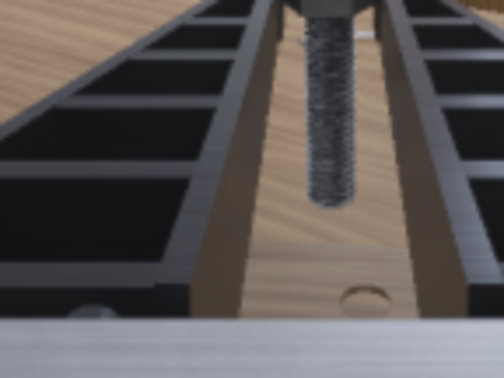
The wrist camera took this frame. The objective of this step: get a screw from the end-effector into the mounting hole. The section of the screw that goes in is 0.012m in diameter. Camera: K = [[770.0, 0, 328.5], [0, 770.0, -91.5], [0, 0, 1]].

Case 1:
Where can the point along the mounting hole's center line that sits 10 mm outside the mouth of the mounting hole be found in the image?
(366, 266)
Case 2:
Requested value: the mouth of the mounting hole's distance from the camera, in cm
21.0 cm
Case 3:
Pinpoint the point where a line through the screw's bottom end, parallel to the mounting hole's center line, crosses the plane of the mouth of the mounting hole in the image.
(331, 300)
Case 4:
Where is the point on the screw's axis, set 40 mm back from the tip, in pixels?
(329, 36)
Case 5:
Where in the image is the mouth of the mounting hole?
(366, 302)
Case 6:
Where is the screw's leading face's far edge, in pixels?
(332, 183)
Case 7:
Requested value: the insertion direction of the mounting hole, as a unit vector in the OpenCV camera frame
[0.00, 0.98, 0.20]
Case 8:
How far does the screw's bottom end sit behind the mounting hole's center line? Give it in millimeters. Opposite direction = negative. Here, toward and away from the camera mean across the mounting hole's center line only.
0.7
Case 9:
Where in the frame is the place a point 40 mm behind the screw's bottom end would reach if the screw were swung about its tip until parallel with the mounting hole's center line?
(331, 36)
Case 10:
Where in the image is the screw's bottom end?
(331, 196)
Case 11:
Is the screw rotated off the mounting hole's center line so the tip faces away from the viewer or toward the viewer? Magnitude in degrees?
away, 0.3°
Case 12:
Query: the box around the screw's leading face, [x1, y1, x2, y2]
[307, 183, 355, 210]
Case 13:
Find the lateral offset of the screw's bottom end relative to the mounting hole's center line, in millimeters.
8.4 mm
